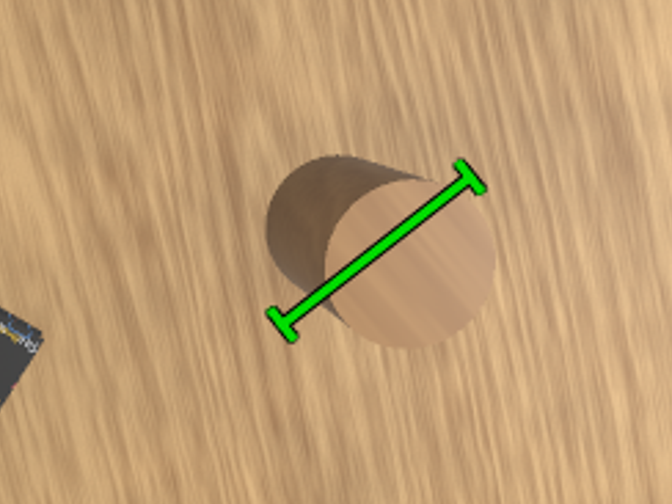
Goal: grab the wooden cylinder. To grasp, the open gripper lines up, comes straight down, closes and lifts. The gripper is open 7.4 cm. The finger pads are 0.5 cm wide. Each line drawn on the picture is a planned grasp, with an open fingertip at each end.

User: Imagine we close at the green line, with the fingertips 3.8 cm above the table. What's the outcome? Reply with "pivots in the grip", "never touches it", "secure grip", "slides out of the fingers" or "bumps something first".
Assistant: secure grip
